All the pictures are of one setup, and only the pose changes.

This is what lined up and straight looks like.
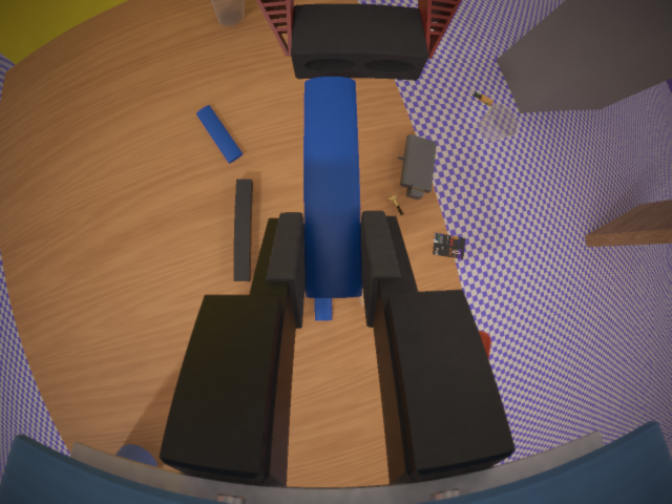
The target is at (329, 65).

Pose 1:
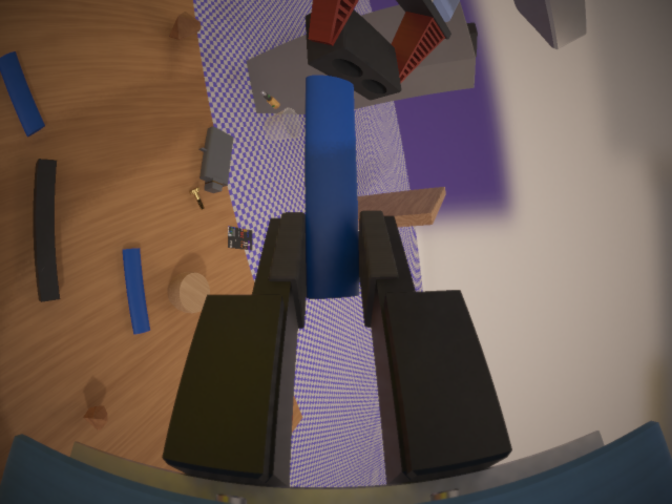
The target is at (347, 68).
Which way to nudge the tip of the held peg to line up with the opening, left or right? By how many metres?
0.0085 m right

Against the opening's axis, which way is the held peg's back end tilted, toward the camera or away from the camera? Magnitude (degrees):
4 deg toward

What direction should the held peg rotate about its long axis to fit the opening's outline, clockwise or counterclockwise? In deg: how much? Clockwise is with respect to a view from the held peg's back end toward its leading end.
31 deg clockwise

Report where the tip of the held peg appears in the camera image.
(330, 82)

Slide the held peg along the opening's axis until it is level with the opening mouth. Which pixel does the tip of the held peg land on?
(328, 57)

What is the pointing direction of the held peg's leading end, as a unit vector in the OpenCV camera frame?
[-0.02, -1.00, 0.01]

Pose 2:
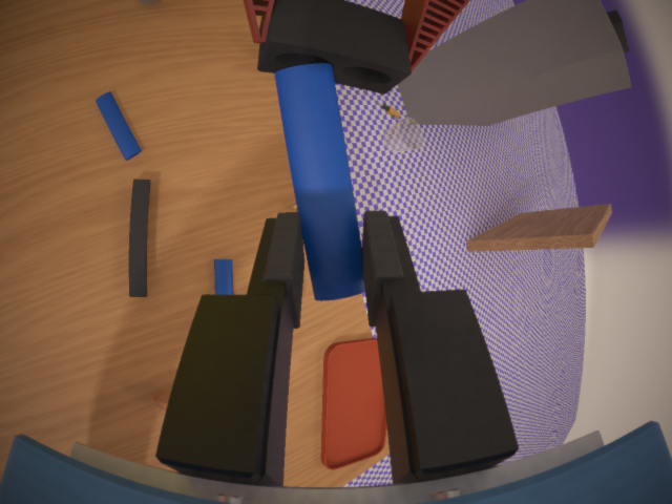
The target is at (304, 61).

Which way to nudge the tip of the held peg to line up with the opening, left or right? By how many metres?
0.0006 m right

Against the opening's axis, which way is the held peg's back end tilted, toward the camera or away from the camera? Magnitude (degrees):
14 deg away

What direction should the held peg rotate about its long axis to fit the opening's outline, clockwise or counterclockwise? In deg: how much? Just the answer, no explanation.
18 deg clockwise

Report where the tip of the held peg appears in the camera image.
(303, 69)

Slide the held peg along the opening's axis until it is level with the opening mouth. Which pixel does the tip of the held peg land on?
(303, 64)

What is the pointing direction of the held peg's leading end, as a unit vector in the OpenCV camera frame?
[-0.16, -0.96, -0.24]

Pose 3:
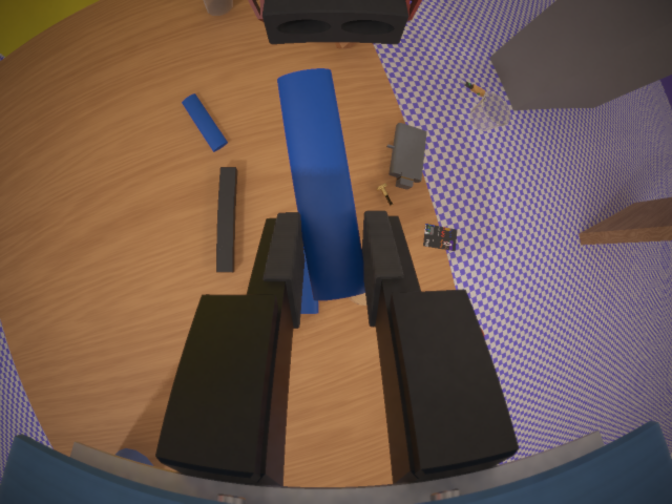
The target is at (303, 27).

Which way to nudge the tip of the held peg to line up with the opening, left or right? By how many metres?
0.0007 m left

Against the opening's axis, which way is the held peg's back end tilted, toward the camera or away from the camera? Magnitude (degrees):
7 deg away

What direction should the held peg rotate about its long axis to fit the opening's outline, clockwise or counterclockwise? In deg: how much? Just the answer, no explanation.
1 deg clockwise

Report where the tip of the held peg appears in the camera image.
(304, 74)

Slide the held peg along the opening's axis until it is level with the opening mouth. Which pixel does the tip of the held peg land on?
(305, 33)

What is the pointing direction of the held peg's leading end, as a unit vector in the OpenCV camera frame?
[-0.16, -0.98, -0.14]

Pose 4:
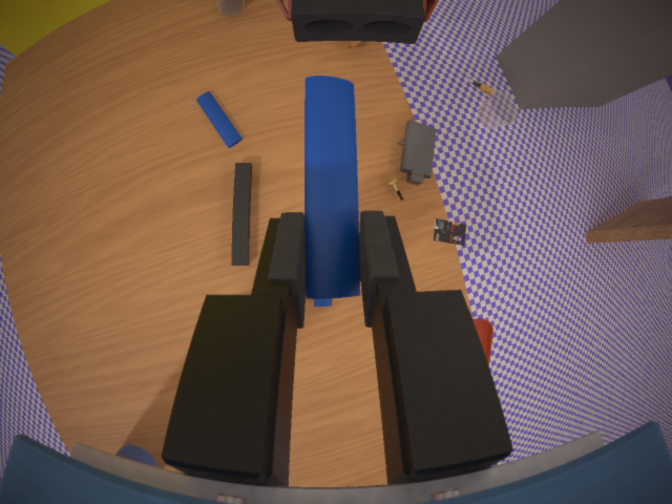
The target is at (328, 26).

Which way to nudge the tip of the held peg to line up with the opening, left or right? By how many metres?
0.0002 m left

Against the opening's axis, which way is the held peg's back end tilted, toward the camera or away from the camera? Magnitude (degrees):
0 deg

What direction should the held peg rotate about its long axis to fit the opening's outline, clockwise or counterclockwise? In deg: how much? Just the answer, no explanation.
19 deg counterclockwise

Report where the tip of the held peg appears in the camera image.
(330, 82)

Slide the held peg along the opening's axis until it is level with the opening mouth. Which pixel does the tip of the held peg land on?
(329, 33)

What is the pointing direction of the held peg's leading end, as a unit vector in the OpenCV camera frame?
[-0.02, -1.00, 0.01]

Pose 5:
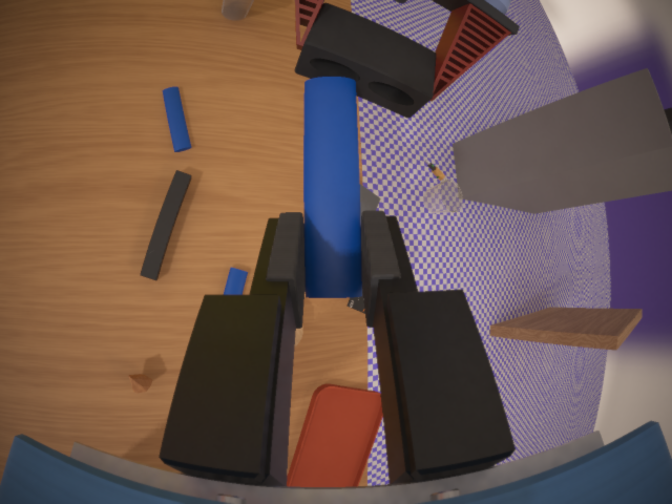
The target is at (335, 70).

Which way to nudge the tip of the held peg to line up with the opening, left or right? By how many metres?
0.0005 m right

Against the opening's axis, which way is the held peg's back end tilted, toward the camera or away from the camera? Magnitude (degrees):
7 deg away

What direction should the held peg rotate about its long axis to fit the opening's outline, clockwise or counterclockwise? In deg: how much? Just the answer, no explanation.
17 deg clockwise

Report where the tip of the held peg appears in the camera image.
(330, 82)

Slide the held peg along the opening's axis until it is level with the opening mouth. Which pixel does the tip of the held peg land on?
(331, 76)

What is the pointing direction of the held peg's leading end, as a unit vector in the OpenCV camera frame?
[-0.02, -1.00, 0.01]

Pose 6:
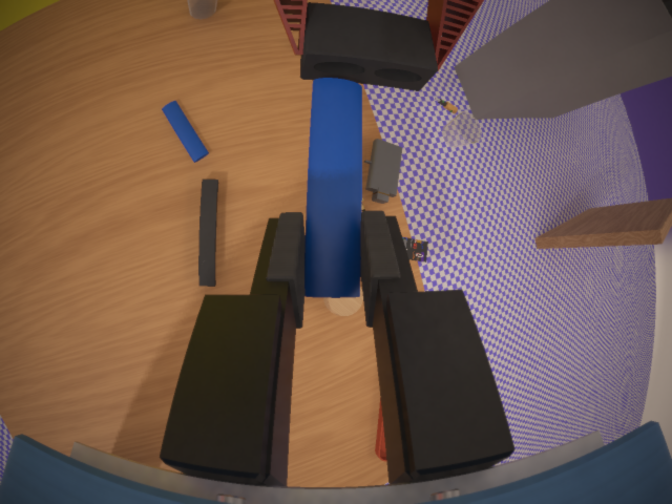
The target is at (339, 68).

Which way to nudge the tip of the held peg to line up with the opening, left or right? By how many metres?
0.0011 m right

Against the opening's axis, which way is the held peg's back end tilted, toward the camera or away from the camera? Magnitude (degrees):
2 deg toward

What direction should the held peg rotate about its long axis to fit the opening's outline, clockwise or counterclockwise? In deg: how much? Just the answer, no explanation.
2 deg counterclockwise

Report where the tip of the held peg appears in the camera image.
(337, 84)

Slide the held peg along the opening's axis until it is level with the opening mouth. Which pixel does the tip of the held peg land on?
(337, 73)

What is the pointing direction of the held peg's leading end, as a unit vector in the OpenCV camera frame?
[0.02, -1.00, 0.04]
